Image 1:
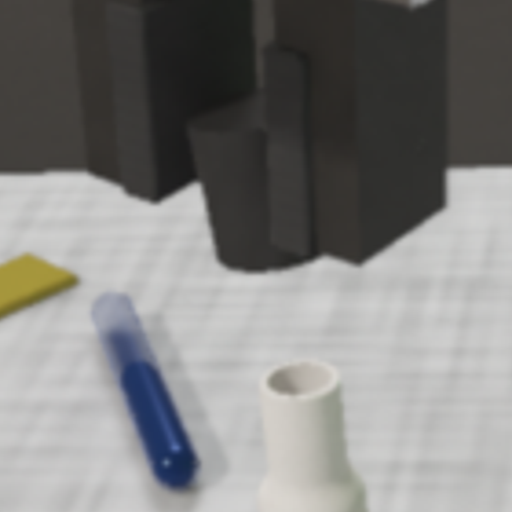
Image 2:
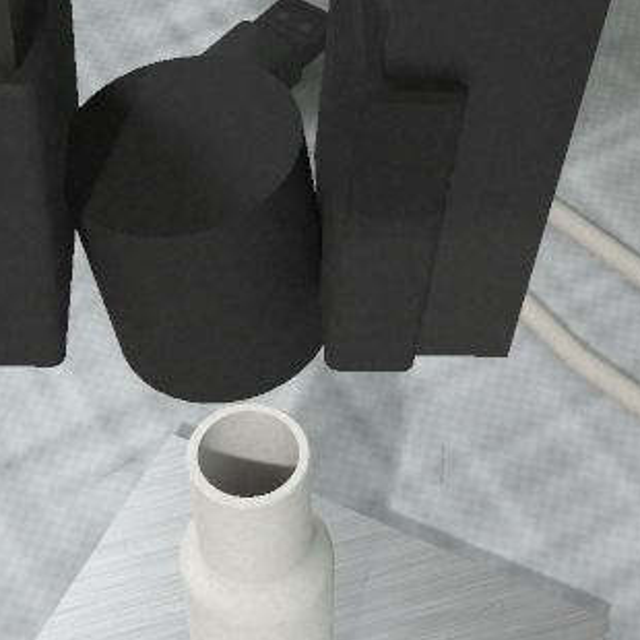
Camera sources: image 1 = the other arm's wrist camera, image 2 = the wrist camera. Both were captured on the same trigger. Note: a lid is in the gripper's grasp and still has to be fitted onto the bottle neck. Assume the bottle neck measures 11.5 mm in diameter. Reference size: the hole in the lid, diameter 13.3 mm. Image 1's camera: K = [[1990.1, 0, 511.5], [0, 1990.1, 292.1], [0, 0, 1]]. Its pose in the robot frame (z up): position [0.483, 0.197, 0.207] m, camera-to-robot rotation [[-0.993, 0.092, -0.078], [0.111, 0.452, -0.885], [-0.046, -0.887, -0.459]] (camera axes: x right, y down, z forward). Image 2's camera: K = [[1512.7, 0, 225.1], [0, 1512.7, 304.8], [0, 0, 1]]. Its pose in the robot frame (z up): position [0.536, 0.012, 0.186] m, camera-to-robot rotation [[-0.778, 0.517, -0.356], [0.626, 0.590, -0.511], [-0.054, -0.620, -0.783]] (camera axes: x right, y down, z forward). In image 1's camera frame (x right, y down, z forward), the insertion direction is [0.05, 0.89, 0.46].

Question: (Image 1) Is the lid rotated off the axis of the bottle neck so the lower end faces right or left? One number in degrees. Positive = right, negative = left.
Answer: +4.8
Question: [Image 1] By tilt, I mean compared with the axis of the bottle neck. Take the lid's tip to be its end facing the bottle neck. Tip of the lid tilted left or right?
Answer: Right
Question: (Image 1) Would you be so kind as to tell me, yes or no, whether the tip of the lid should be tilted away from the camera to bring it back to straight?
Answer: Yes
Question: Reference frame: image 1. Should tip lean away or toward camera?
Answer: away
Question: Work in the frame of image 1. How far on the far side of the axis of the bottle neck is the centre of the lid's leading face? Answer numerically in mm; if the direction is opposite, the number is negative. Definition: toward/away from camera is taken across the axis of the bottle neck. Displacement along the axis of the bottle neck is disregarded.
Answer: +0.9
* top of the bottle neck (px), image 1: (299, 379)
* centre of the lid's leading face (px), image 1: (281, 247)
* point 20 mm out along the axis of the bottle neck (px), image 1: (285, 252)
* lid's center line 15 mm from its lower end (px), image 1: (260, 145)
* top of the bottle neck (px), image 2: (248, 453)
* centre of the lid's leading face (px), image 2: (225, 315)
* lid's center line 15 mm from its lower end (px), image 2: (191, 191)
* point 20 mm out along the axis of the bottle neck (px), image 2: (237, 320)
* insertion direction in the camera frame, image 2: [0.05, 0.62, 0.78]
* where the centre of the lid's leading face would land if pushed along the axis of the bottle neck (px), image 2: (237, 450)
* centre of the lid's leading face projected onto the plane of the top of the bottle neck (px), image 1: (295, 376)
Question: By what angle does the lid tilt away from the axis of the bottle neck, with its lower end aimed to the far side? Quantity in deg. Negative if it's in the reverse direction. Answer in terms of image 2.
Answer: -0.8
